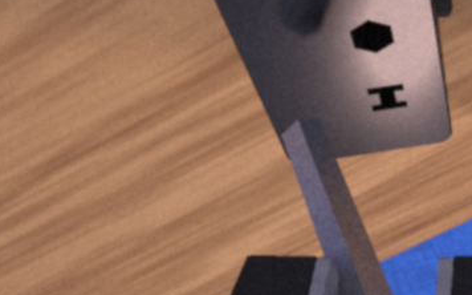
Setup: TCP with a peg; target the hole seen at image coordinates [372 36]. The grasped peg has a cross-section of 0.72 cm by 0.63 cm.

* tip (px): [303, 132]
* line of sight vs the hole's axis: 44°
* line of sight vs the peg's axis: 53°
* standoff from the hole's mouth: 0.0132 m
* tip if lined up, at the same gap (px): [372, 95]
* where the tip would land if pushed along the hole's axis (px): [309, 72]
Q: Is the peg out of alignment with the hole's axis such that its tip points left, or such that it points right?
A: left
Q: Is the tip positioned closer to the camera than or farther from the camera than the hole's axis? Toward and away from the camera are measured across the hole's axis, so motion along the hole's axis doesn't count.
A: farther
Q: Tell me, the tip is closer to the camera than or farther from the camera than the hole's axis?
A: farther
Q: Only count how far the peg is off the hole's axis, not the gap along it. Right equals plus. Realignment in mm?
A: 10.5 mm
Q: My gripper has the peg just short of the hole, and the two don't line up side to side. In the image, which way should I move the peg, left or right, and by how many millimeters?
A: Right, 10.5 mm
